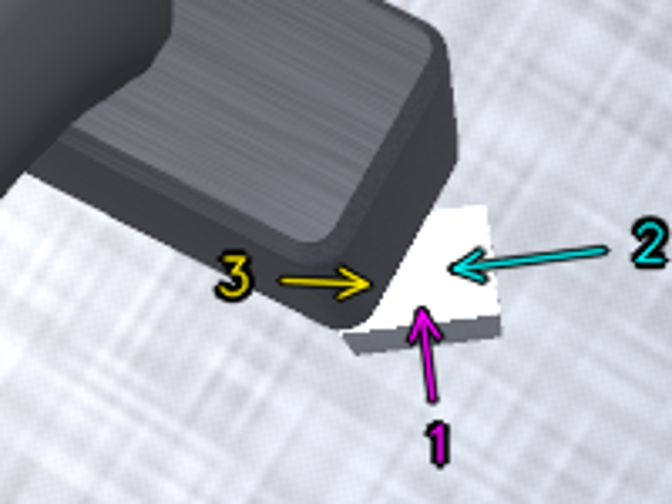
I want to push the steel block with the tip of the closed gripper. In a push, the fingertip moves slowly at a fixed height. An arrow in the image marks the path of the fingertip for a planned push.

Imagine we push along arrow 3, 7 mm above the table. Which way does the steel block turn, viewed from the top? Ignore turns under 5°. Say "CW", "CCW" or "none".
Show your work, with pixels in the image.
The push goes from (282, 280) to (366, 284).
In the image, it goes mostly right.
The center of mass is at (417, 283). Projected to the push's height, it's at (420, 289).
The push's line passes through the center of mass.
Pushing right, through the center of mass, slides it with almost no turn.
Answer: none
